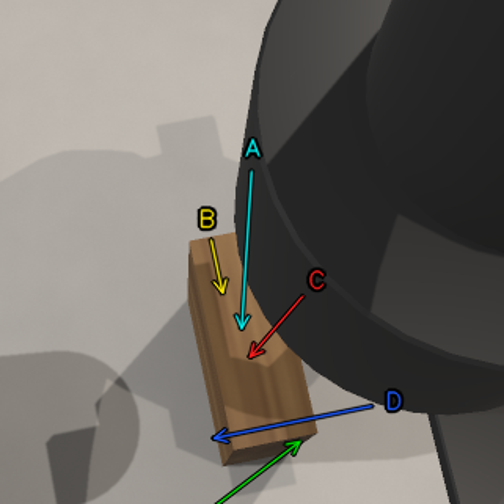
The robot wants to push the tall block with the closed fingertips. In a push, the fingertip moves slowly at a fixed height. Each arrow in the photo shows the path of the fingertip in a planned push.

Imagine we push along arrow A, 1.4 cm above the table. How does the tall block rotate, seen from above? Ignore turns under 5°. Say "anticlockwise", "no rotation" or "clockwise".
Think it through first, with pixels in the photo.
The push goes from (251, 171) to (241, 328).
In the photo, it goes mostly down.
The center of mass is at (244, 357). Projected to the push's height, it's at (239, 368).
The push's line passes through the center of mass.
Pushing down, through the center of mass, slides it with almost no turn.
Answer: no rotation
